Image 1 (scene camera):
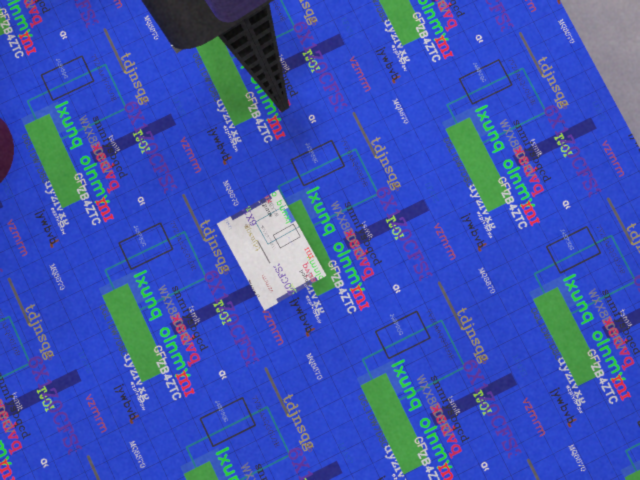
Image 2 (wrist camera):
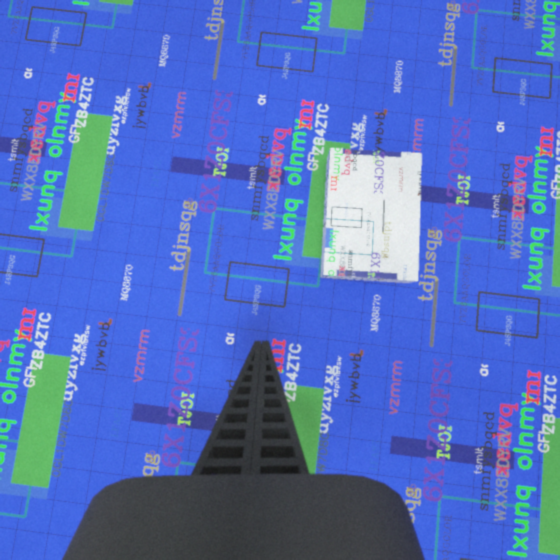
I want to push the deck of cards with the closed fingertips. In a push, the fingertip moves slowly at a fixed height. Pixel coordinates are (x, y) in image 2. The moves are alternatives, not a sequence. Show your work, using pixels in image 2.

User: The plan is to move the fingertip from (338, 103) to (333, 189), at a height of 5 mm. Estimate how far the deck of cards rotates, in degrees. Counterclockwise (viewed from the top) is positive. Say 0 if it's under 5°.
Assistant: Center of mass: (369, 216)
Looking along the push, its line passes 25 mm right of the center of mass.
Pushing on the right turns it counterclockwise.
Answer: 23

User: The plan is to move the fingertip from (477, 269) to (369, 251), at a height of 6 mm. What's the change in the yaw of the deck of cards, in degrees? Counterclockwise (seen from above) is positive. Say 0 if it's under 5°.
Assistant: Center of mass: (369, 216)
Looking along the push, its line passes 23 mm left of the center of mass.
Pushing on the left turns it clockwise.
Answer: -27

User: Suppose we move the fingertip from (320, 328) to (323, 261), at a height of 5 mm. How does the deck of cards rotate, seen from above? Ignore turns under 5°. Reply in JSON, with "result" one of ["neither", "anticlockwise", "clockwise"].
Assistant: Center of mass: (369, 216)
Looking along the push, its line passes 30 mm left of the center of mass.
Pushing on the left turns it clockwise.
Answer: {"result": "clockwise"}

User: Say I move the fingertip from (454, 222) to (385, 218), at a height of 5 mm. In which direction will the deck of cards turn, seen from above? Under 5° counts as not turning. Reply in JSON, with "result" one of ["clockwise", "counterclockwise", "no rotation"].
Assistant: Center of mass: (369, 216)
Looking along the push, its line passes 1 mm right of the center of mass.
That leaves almost no lever to turn it.
Answer: {"result": "no rotation"}

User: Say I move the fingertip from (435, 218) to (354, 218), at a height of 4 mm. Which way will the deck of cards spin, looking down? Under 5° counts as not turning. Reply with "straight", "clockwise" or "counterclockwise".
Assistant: Center of mass: (369, 216)
The line of the push goes through the center of mass.
That leaves almost no lever to turn it.
Answer: straight

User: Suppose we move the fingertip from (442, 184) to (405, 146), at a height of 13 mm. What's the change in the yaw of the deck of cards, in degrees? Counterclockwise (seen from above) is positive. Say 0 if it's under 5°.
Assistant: Center of mass: (369, 216)
Looking along the push, its line passes 51 mm right of the center of mass.
Pushing on the right turns it counterclockwise.
Answer: 14
